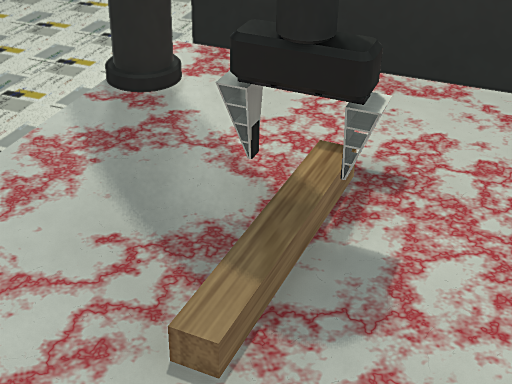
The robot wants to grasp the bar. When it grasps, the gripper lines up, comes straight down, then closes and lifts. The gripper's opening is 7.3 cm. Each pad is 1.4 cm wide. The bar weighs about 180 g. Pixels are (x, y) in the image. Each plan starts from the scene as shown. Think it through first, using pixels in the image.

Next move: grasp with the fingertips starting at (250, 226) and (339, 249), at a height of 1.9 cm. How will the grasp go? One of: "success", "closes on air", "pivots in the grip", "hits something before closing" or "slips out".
Way in: clear.
The fingers overlap it by 1.2 cm from their tips.
Width at the pads: 3.5 cm
Once gripped, the pads press on it head-on.
Weight: about 180 g
Center of mass: (279, 236), 0.1 cm horizontally from the middle of where it's gripped
The pads can hold that.
Answer: success

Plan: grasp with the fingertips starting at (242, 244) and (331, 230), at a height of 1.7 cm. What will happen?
Way in: a finger hits the bar at (243, 235).
Answer: A finger hits the bar on the way in.

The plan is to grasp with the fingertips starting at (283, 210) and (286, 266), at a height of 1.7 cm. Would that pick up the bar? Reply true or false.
Way in: a finger hits the bar at (275, 196).
Answer: false

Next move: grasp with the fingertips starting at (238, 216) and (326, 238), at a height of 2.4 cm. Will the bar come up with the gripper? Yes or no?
Way in: clear.
The fingers overlap it by 0.6 cm from their tips.
Width at the pads: 3.5 cm
Once gripped, the pads press on it head-on.
Weight: about 180 g
Center of mass: (279, 236), 0.0 cm horizontally from the middle of where it's gripped
The pads can hold that.
Answer: Yes

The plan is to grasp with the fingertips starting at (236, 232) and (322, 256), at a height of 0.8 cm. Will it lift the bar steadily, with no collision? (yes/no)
Way in: clear.
The fingers overlap it by 2.2 cm from their tips.
Width at the pads: 3.5 cm
Once gripped, the pads press on it head-on.
Weight: about 180 g
Center of mass: (279, 236), 0.1 cm horizontally from the middle of where it's gripped
The pads can hold that.
Answer: yes

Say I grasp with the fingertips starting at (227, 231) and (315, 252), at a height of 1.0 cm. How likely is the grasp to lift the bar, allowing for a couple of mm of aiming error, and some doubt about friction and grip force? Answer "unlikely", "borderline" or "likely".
Way in: clear.
The fingers overlap it by 2.1 cm from their tips.
Width at the pads: 3.6 cm
Once gripped, the pads press on it head-on.
Weight: about 180 g
Center of mass: (279, 236), 0.2 cm horizontally from the middle of where it's gripped
The pads can hold that.
Answer: likely
